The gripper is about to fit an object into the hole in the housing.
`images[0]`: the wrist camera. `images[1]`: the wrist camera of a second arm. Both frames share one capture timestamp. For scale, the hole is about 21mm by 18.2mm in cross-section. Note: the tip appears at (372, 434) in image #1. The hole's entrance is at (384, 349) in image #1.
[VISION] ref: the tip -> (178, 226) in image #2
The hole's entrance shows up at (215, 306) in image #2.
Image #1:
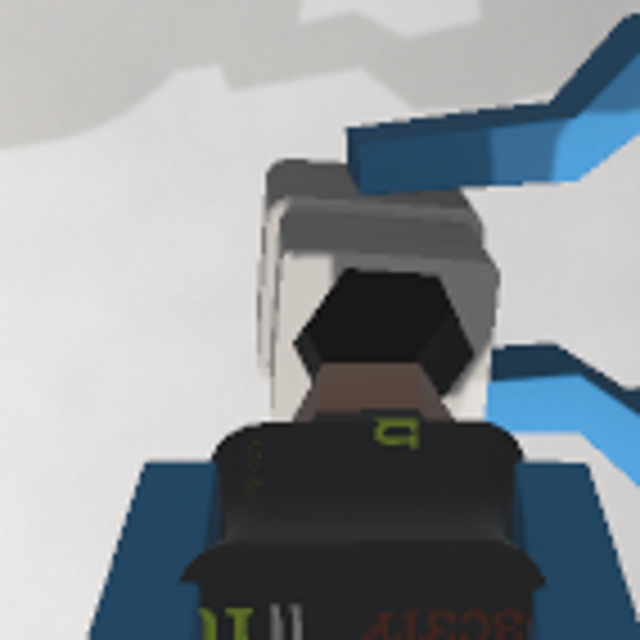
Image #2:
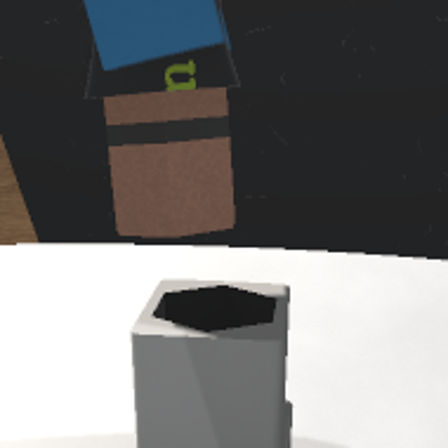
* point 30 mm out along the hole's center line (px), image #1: (409, 441)
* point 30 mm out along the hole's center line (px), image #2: (215, 112)
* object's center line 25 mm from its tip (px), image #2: (164, 62)
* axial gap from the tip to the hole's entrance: 12 mm
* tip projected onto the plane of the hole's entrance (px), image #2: (179, 301)
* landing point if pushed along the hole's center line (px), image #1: (365, 398)
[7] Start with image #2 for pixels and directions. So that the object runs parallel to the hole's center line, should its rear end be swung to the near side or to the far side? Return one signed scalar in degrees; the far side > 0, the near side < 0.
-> -5
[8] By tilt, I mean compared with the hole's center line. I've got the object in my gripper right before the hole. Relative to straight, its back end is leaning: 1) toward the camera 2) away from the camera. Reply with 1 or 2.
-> 2
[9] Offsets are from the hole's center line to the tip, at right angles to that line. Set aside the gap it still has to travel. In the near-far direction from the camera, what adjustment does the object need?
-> Move it nearer the camera.
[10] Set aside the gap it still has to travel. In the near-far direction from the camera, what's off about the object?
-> It's too far from the camera.
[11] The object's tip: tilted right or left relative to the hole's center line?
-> right
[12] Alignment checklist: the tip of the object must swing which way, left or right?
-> left
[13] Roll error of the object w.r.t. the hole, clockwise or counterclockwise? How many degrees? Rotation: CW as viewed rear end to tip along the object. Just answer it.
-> counterclockwise, 7 degrees
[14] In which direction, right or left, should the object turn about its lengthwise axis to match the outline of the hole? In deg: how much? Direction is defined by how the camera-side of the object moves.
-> left, 7 degrees
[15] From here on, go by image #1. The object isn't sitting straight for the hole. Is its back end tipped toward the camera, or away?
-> Away
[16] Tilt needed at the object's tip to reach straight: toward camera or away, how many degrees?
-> Away, 3°
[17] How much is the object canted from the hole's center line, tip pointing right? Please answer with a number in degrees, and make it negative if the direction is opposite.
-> 6
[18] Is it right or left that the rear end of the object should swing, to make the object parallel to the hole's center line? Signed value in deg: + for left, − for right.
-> -6
